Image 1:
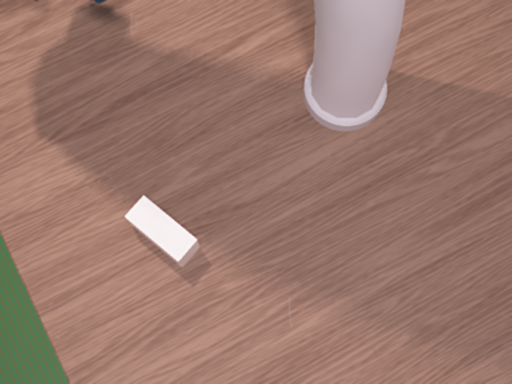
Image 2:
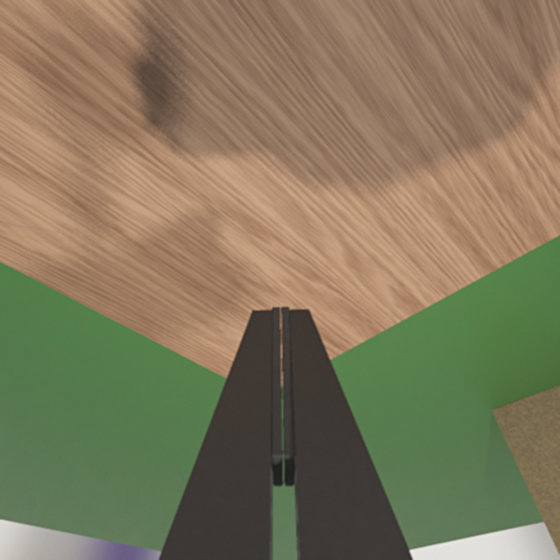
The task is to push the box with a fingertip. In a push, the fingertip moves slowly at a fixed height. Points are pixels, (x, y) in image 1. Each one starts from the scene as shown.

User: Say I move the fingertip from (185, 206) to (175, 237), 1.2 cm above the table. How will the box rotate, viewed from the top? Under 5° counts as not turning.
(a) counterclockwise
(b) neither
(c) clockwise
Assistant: c

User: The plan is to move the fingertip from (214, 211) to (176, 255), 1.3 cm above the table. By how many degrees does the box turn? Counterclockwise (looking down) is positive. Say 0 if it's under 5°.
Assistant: -45

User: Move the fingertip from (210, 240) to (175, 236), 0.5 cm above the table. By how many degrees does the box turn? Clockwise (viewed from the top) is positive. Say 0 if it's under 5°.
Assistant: 12

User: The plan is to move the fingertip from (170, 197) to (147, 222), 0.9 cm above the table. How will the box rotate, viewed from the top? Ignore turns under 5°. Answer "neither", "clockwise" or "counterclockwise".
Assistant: counterclockwise

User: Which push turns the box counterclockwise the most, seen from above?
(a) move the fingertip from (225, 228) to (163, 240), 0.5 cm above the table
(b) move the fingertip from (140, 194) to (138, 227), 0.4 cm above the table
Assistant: (b)

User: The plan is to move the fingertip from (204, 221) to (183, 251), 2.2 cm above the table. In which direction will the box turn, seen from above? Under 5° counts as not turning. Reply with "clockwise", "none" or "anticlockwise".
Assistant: clockwise

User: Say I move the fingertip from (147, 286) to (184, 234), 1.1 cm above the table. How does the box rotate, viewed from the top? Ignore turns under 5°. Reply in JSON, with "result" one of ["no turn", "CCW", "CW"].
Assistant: {"result": "CCW"}

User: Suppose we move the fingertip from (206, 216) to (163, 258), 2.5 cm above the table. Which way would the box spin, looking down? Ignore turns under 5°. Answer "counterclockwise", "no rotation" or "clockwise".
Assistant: clockwise
